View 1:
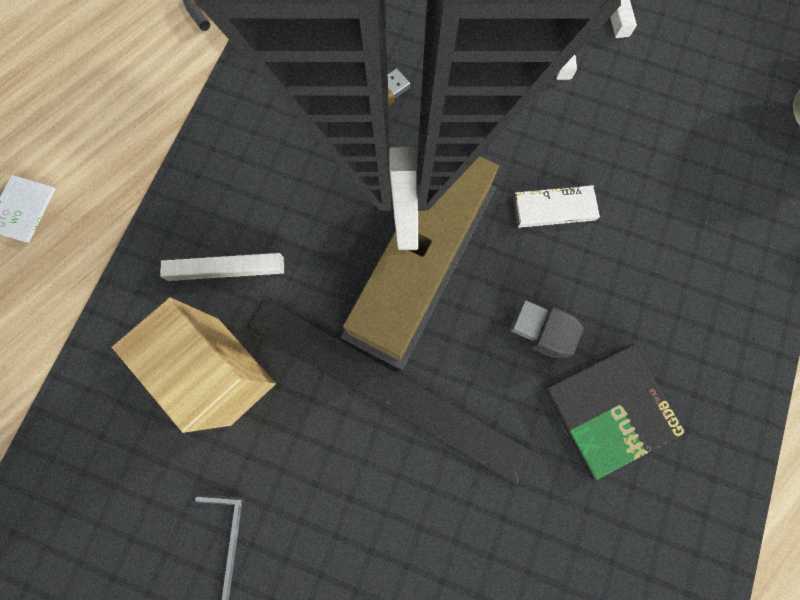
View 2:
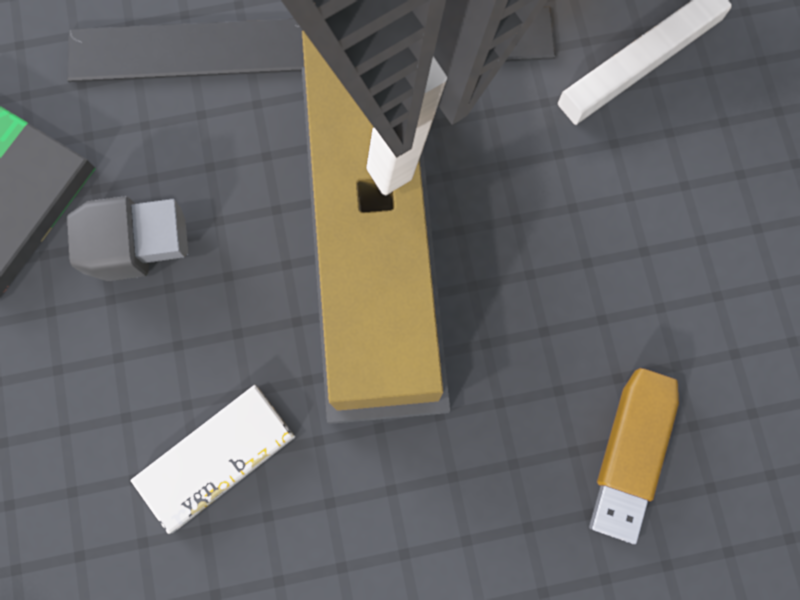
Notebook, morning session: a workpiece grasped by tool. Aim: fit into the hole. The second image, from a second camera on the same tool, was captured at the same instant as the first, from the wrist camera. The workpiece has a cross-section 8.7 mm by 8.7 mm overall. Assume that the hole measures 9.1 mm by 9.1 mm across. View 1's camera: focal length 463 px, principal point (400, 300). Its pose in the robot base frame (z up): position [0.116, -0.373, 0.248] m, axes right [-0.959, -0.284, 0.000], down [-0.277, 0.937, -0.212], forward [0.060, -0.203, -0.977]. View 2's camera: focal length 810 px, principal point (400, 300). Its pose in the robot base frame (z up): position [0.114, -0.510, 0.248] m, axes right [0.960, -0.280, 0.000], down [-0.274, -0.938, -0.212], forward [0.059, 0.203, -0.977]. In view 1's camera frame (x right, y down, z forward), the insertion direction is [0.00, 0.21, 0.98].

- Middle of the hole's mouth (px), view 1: (418, 244)
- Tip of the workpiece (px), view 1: (407, 240)
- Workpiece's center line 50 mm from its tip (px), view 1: (404, 174)
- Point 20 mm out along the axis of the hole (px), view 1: (420, 227)
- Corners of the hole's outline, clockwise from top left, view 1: (414, 231), (432, 239), (423, 257), (404, 248)
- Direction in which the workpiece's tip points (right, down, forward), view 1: [0.04, 0.31, 0.95]
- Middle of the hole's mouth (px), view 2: (375, 194)
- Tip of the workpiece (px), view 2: (389, 172)
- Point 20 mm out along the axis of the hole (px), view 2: (373, 165)
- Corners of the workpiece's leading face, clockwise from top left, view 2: (365, 166), (395, 149), (413, 178), (384, 195)
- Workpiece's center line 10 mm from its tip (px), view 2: (393, 159)
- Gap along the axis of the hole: 7 mm
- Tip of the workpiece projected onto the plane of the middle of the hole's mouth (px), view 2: (390, 182)
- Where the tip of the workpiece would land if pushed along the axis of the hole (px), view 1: (407, 245)

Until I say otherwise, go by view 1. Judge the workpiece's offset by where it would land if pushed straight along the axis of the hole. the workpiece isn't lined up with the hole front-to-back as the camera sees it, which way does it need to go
back, away from the camera

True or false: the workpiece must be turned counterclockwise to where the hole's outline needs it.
False

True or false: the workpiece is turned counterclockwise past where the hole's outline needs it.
True

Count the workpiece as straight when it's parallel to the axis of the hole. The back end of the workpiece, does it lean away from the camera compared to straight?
Yes

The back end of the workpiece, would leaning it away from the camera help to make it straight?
No

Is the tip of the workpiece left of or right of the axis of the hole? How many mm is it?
Left, 5 mm

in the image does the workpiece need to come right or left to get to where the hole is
right

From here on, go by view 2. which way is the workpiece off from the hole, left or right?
right

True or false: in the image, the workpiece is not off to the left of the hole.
True
